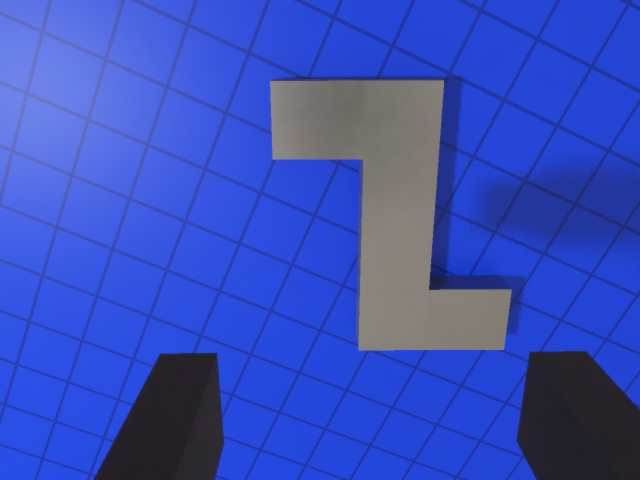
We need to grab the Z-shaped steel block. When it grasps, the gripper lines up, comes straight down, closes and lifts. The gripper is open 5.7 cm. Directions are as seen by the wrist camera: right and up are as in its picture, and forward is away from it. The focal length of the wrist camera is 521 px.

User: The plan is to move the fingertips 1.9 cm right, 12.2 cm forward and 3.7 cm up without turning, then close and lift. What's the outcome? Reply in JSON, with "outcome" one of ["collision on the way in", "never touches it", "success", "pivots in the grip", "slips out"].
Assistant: {"outcome": "success"}

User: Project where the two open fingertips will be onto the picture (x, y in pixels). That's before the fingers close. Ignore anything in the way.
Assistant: (321, 221) and (455, 220)

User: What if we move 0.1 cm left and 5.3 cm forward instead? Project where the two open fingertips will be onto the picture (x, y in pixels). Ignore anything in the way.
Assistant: (251, 340) and (445, 339)

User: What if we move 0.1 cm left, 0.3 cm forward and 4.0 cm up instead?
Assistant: (219, 186) and (508, 185)

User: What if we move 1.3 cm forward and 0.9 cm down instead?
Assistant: (233, 420) and (497, 419)

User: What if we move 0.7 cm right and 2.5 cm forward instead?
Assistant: (270, 363) and (508, 362)
